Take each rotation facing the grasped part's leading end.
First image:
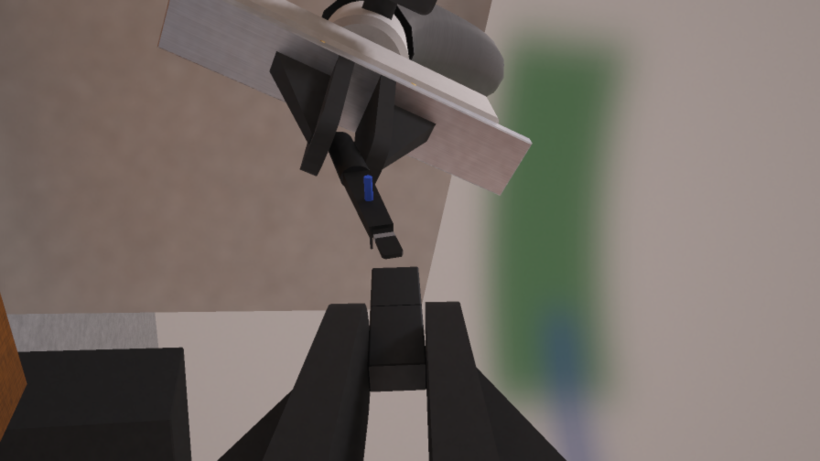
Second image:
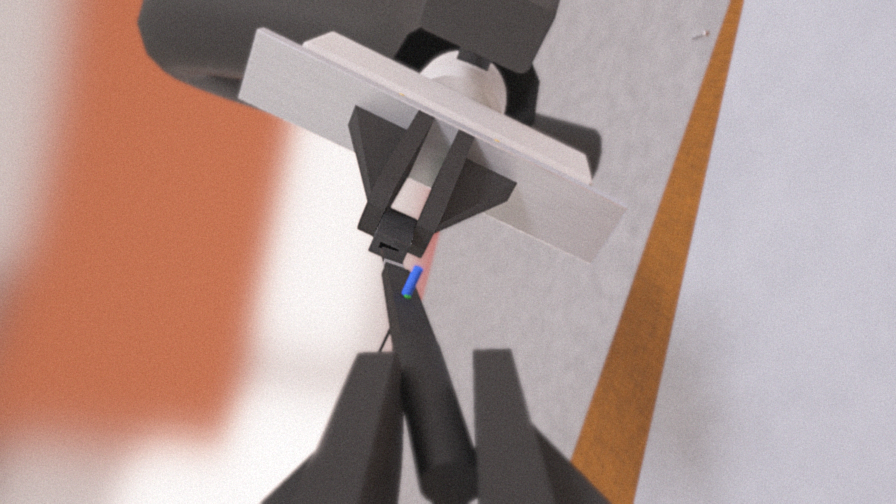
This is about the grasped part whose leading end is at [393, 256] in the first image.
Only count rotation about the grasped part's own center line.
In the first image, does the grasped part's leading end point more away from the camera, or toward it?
toward

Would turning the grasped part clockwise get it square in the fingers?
yes
